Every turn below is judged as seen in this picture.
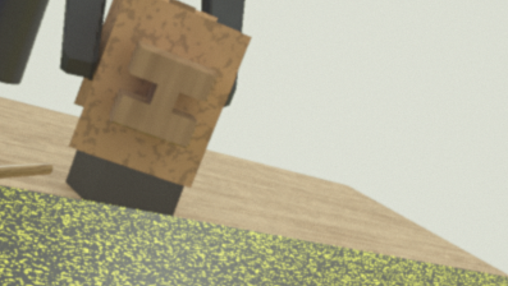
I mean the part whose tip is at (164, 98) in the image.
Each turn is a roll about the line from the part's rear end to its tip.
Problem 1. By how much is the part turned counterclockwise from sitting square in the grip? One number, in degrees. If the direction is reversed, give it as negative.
-9

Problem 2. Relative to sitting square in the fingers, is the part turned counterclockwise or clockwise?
Clockwise
